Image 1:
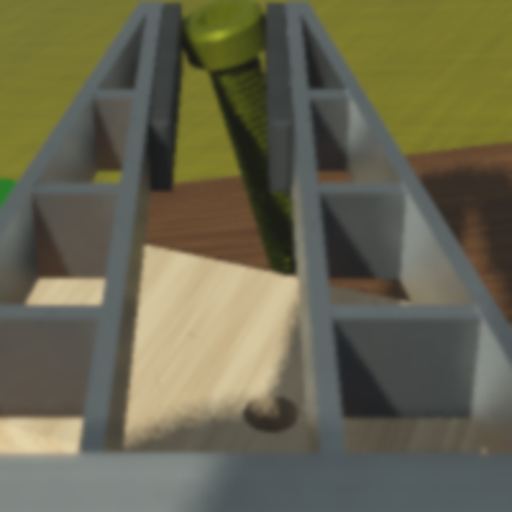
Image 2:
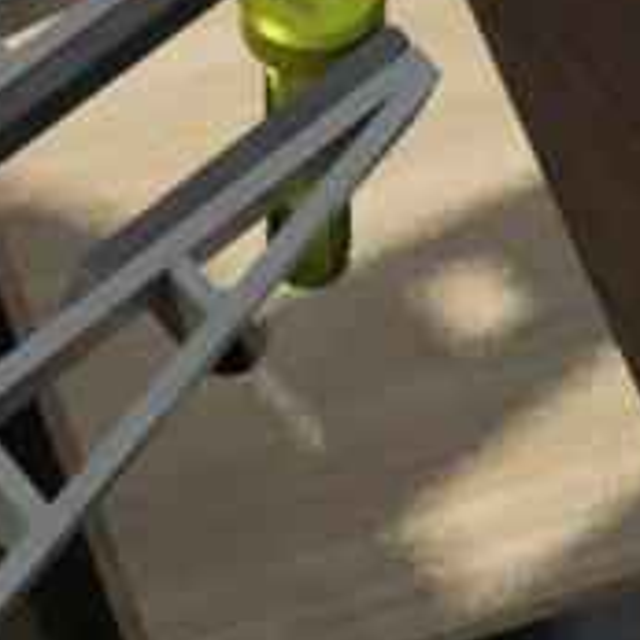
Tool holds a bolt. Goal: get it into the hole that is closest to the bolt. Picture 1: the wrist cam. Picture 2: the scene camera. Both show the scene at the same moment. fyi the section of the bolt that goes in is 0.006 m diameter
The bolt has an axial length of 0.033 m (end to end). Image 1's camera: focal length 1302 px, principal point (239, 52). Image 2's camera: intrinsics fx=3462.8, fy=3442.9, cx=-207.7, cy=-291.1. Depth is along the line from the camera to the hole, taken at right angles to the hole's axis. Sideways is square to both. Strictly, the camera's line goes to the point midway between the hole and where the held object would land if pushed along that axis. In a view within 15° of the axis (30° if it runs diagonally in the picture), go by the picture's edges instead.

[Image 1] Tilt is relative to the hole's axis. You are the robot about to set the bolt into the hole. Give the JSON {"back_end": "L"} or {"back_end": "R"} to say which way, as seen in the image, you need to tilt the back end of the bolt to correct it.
{"back_end": "R"}
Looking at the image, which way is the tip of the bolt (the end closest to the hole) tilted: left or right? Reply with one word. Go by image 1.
right
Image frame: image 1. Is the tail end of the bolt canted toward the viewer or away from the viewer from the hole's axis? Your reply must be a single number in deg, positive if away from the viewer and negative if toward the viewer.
-2
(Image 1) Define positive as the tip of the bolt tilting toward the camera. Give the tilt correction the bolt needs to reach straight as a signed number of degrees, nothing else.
2
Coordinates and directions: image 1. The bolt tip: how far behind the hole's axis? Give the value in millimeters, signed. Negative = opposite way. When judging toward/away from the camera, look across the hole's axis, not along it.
0
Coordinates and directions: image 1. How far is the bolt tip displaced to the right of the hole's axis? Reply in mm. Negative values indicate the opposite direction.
+2
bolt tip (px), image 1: (294, 261)
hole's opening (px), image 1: (271, 413)
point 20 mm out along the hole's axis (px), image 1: (272, 279)
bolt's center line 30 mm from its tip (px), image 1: (225, 38)
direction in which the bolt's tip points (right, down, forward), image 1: [0.26, 0.87, 0.42]
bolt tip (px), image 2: (307, 255)
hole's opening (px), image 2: (223, 332)
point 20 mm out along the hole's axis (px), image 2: (276, 240)
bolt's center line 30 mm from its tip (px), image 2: (312, 7)
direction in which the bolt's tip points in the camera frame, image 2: [0.10, 0.64, 0.76]
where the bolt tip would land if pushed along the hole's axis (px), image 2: (246, 357)
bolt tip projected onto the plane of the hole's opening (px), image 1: (291, 413)
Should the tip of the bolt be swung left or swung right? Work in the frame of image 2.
It should be swung left.
